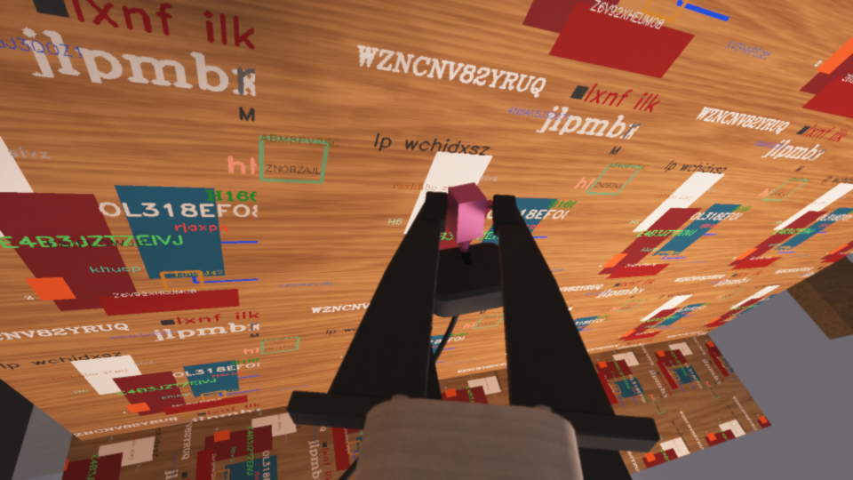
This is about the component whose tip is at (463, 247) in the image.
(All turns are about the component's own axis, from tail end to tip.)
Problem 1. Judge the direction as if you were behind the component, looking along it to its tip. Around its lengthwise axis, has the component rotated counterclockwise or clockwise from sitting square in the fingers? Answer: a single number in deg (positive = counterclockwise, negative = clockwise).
24

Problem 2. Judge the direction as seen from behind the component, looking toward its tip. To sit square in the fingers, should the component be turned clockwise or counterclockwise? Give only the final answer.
clockwise

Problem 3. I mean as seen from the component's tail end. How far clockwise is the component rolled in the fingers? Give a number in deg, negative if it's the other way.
-24

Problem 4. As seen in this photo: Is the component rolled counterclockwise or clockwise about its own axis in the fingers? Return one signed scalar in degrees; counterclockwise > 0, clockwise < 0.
24
